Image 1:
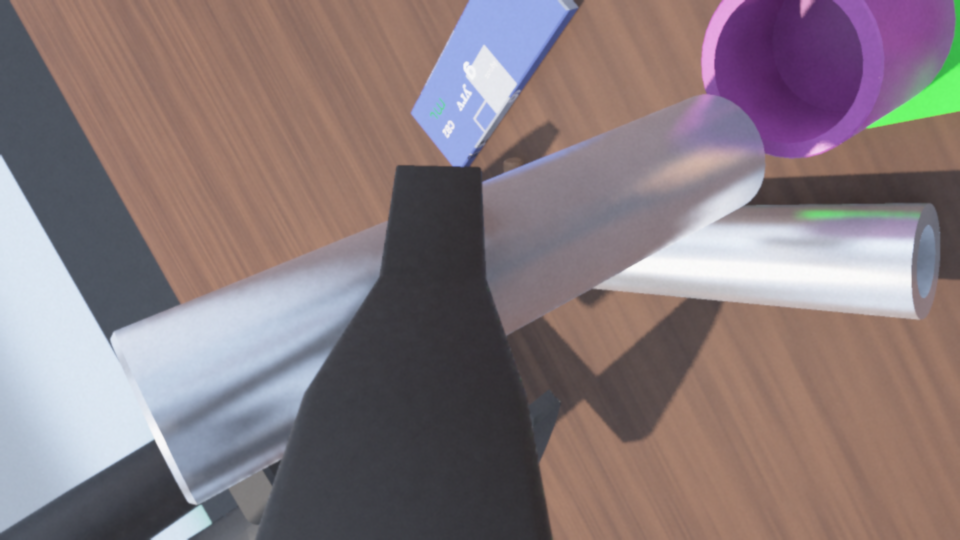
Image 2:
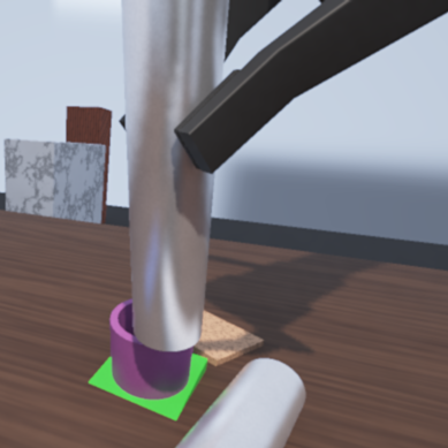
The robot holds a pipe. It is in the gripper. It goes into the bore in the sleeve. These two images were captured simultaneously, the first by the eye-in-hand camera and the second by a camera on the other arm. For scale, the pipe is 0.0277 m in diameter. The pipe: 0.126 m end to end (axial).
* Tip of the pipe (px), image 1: [711, 154]
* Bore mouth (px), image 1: [781, 68]
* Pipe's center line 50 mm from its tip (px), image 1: [547, 232]
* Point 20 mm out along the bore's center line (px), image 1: [726, 94]
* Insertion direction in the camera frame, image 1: [0.77, -0.41, 0.49]
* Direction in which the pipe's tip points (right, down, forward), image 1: [0.80, -0.39, 0.45]
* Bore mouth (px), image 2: [152, 318]
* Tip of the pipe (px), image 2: [167, 328]
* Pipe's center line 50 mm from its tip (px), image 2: [169, 212]
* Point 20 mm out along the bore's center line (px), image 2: [154, 281]
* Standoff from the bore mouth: 9.1 mm
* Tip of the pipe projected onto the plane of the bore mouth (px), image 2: [165, 346]
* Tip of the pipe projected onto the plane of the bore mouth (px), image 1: [734, 142]

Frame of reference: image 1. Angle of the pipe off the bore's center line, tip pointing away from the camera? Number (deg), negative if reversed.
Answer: -2

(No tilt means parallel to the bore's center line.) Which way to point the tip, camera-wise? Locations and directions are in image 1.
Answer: Away from the camera.

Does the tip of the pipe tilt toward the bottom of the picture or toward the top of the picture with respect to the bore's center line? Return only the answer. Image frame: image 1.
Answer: Down

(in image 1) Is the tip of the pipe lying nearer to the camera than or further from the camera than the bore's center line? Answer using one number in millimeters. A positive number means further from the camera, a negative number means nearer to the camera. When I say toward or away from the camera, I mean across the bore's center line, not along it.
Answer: 18.5
